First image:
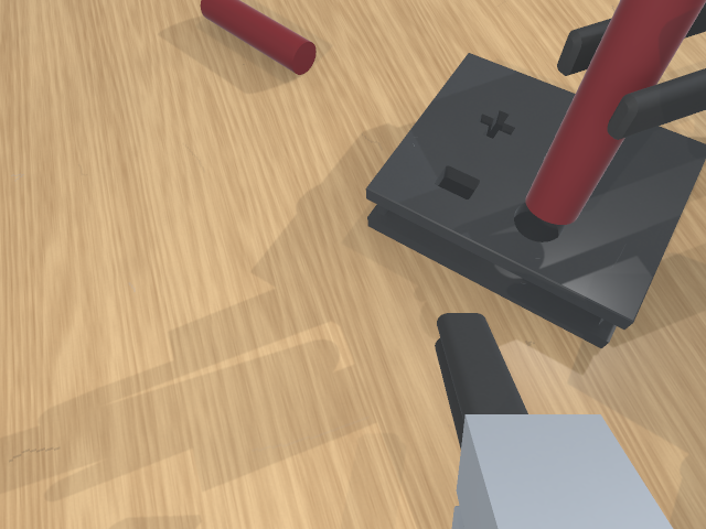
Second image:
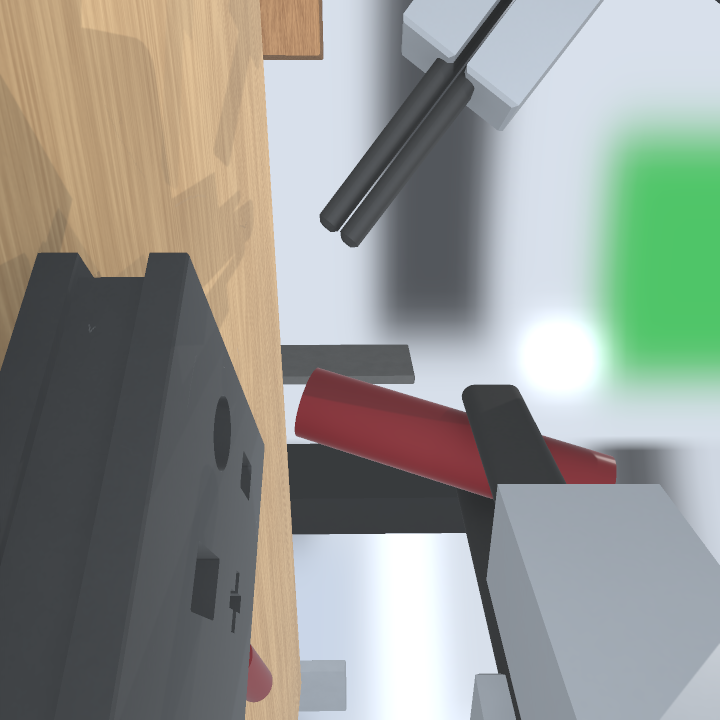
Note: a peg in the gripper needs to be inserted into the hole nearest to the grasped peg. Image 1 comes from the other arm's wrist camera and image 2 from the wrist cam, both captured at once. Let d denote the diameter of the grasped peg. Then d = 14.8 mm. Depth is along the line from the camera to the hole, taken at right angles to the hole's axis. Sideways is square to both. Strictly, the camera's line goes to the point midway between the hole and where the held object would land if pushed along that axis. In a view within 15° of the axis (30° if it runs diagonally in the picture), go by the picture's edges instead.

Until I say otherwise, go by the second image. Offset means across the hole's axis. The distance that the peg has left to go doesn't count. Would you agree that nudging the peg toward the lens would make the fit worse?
No
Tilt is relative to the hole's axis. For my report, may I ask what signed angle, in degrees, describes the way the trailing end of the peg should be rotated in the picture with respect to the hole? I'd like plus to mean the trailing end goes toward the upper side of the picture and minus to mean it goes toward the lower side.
+17°
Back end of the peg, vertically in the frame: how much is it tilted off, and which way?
17°, down
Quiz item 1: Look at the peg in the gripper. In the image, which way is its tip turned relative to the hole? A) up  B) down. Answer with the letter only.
A
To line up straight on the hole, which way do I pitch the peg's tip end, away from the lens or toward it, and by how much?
Toward the lens, 8°
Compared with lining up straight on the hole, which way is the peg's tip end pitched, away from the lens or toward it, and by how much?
Away from the lens, 8°
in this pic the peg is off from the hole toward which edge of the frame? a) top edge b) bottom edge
a
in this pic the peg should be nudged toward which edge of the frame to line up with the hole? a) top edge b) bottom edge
b
